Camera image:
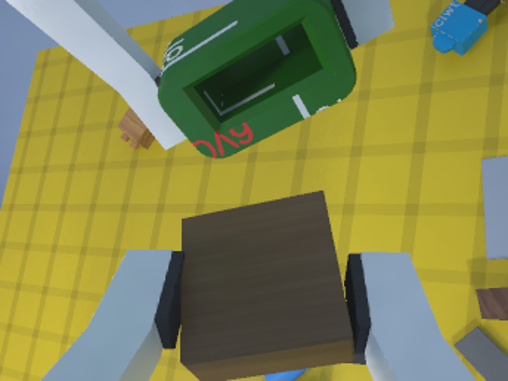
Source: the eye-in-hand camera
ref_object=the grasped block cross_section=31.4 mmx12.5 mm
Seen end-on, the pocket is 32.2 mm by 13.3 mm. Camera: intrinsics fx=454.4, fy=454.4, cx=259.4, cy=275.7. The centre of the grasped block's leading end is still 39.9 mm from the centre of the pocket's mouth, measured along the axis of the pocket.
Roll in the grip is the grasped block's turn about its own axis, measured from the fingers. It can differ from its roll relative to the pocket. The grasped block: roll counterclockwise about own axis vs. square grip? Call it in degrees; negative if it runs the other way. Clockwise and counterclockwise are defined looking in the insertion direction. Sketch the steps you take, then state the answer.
Across its leading end, its midline runs from (193, 232) to (323, 207)
Square in the fingers, that would run from (190, 225) to (323, 214)
So it's rolled about 10° counterclockwise
Final answer: 10
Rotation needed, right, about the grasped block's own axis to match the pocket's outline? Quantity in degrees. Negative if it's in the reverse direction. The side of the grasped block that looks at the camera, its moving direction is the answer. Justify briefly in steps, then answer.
Across its leading end, its midline runs from (193, 232) to (323, 207)
Matched to the pocket, that would run from (202, 242) to (317, 194)
So it's rolled about 18° right
Final answer: -18
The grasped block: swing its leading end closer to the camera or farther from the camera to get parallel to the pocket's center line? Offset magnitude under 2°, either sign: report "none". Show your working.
If it were straight, the grasped block would be seen about 46° from end-on
It's seen about 52° from end-on
Its rear end leans 52 - 46 = 6° farther from the camera, so its leading end points closer to the camera
Final answer: farther
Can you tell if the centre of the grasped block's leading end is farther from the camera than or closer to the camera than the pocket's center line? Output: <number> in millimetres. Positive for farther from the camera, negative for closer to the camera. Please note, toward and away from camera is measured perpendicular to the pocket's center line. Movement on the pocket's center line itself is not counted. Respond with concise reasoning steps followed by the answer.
Leading end at (257, 220), pocket at (257, 82)
Gap along the axis ≈ 39.9 mm
Pushed straight in, it lands at (253, 116)
Its miss has a component of 34.3 px farther from the camera
Scale that way ≈ 3.34 px/mm
Offset = 34.3 / 3.34 = 10.3 mm
Final answer: 10.3
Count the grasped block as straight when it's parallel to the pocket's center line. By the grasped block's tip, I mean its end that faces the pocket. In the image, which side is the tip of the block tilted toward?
Left
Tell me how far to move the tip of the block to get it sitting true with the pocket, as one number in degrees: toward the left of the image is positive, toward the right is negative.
-3°
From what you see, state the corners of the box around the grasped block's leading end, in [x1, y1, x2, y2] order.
[185, 190, 325, 245]
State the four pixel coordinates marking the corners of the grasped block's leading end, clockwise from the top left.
(185, 217), (320, 190), (325, 222), (201, 245)
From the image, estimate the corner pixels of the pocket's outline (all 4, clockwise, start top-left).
(192, 91), (302, 27), (324, 72), (220, 127)
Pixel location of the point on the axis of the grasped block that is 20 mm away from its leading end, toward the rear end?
(264, 296)
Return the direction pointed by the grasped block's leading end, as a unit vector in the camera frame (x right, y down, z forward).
[-0.08, -0.85, 0.52]
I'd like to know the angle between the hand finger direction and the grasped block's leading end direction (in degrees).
15
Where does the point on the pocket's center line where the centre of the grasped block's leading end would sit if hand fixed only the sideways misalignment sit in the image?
(262, 185)
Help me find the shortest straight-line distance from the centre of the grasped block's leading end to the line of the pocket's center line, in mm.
10.3
